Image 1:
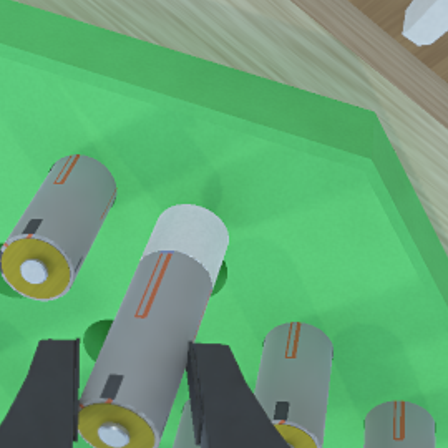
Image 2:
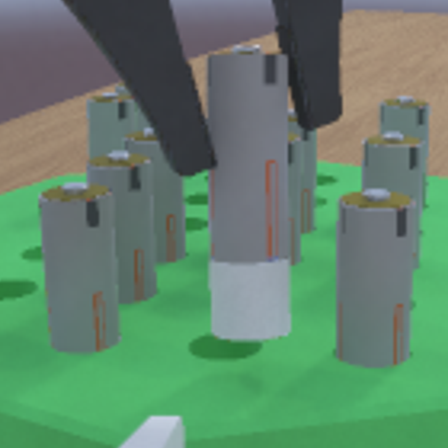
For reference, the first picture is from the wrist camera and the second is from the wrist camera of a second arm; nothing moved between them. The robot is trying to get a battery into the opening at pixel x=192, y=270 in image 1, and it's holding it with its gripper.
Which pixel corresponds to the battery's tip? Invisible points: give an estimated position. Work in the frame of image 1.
(192, 232)

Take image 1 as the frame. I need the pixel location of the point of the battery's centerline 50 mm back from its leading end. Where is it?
(115, 431)

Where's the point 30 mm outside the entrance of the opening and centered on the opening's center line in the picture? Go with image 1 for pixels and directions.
(162, 360)

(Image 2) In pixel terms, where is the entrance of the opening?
(225, 346)

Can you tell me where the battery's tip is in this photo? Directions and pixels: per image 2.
(251, 333)

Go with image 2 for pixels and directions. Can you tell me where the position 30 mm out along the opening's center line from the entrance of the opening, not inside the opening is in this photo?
(221, 195)

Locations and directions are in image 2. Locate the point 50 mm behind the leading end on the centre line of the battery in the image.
(246, 54)

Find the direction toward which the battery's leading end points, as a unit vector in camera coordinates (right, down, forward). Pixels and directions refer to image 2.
[0.00, 0.97, 0.26]

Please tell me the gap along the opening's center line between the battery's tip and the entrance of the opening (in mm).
7.5 mm

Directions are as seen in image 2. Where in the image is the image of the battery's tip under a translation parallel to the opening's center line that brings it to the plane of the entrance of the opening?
(252, 371)

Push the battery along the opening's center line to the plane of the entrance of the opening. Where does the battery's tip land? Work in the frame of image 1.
(199, 213)

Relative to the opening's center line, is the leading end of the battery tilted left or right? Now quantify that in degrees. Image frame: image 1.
right, 1 degree

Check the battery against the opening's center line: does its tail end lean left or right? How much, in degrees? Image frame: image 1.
left, 1 degree

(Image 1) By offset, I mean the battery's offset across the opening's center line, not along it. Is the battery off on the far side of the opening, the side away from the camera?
No

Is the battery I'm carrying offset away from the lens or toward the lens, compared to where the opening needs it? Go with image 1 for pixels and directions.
It's offset toward the lens.

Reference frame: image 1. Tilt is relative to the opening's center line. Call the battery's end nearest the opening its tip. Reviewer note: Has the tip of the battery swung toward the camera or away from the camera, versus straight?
The tip has swung 8° toward the camera.

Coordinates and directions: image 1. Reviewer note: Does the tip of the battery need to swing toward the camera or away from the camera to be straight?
The tip needs to swing 8° away from the camera.
